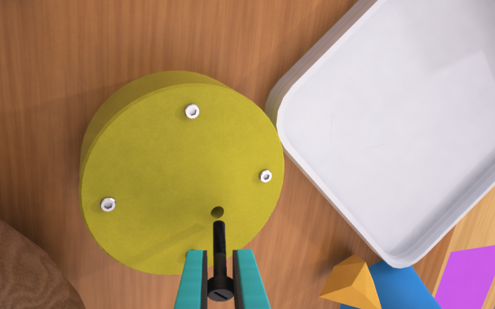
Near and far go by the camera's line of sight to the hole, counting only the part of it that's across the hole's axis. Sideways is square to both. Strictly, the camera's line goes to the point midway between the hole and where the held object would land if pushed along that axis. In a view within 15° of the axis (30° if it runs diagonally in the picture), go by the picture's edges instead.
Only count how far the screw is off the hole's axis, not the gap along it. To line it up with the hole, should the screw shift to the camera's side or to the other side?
the camera's side

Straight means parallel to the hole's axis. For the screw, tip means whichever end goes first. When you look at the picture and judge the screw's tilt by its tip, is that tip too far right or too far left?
The tip is too far right.

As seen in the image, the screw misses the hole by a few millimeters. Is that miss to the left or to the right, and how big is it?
To the left, 1.5 mm

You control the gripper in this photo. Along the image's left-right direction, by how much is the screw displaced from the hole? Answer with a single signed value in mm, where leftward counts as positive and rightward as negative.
+1.5 mm

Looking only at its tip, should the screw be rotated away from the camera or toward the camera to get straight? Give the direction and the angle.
Away from the camera, 10°
